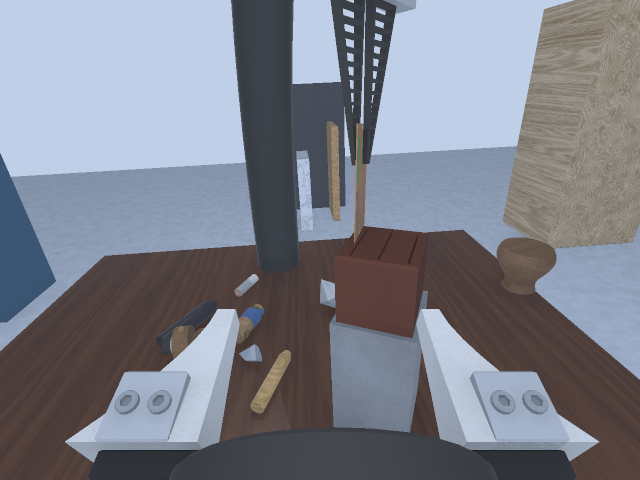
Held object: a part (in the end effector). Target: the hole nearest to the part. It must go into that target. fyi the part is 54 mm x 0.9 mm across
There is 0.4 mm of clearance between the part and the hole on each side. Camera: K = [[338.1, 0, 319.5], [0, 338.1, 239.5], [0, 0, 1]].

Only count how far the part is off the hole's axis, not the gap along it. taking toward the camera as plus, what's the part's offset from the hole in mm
-6.6 mm
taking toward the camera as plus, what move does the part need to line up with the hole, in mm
+6.6 mm
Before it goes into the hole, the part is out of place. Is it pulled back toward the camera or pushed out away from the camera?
Pushed out
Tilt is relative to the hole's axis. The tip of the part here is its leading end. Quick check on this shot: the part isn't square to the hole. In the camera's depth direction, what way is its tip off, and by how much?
Toward the camera, 6.4°
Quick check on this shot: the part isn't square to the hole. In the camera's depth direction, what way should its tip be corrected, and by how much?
Away from the camera, 6.4°
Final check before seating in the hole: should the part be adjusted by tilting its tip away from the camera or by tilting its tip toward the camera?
It should be adjusted by tilting its tip 6.4° away from the camera.
